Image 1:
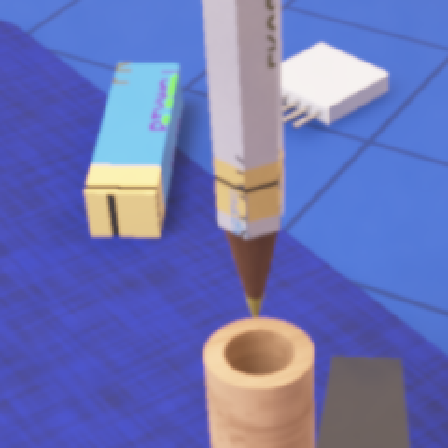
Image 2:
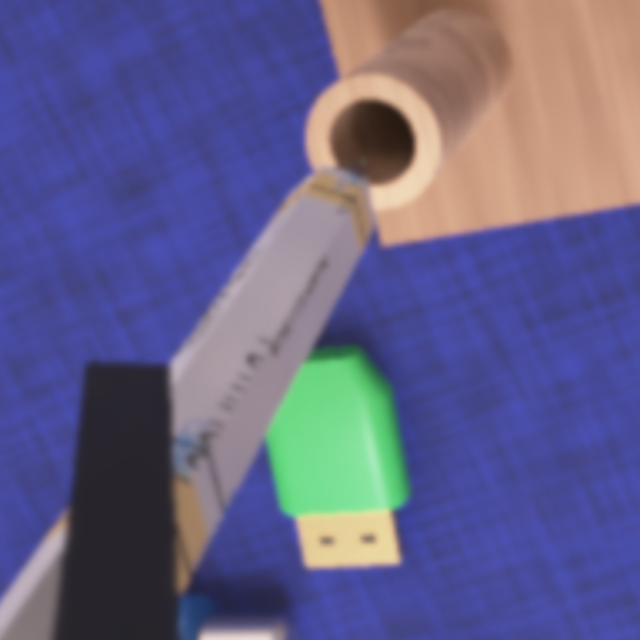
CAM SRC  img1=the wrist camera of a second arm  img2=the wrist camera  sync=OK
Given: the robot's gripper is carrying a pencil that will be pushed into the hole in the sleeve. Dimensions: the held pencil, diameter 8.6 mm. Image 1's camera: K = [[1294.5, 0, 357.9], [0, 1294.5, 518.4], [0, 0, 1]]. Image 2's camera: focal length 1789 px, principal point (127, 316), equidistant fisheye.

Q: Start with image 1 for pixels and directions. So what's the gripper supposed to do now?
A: Swing the pencil's tail end 5.9 degrees farther from the camera, pivoting on its leading end. Move the pencil 0.7 mm farther from the camera. Then push it straight in.
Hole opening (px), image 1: (259, 352)
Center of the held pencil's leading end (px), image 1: (255, 316)
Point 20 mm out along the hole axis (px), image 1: (254, 227)
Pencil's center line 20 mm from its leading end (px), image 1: (250, 193)
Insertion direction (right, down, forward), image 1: [-0.02, 0.68, 0.73]
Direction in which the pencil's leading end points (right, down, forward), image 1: [-0.03, 0.61, 0.80]
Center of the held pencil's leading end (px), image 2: (362, 161)
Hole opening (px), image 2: (372, 142)
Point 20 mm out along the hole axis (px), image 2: (320, 190)
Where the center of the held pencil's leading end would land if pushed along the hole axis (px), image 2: (378, 146)
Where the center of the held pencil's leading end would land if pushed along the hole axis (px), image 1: (257, 355)
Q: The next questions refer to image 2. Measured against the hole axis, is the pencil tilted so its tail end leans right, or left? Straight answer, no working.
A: Right
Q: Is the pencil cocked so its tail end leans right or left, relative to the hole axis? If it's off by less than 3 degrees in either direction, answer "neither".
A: Right
